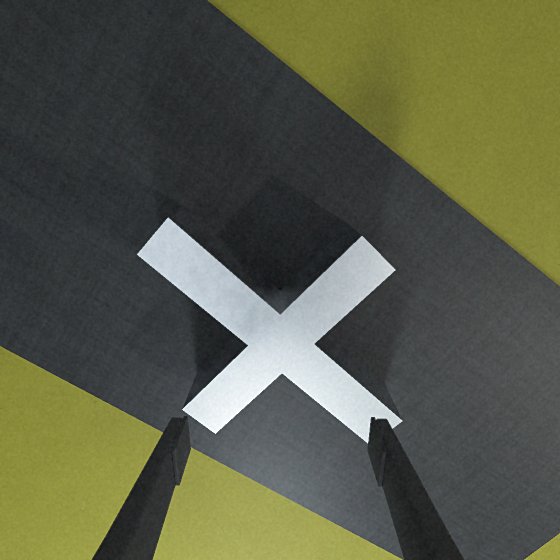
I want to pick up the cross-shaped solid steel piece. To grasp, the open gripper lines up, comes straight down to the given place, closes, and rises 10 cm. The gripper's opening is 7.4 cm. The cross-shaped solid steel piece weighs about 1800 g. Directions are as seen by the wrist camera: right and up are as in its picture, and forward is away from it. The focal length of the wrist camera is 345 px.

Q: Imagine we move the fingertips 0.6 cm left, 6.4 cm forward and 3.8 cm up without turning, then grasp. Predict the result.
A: It's held firmly, and lifts cleanly.

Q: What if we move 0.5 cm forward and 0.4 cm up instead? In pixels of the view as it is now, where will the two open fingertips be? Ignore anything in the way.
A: (193, 417) and (366, 418)

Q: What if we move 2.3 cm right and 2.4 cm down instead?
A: (246, 490) and (425, 491)

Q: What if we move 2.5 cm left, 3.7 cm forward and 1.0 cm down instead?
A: (161, 419) and (303, 420)

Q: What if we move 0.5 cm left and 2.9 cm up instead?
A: (178, 361) and (357, 362)
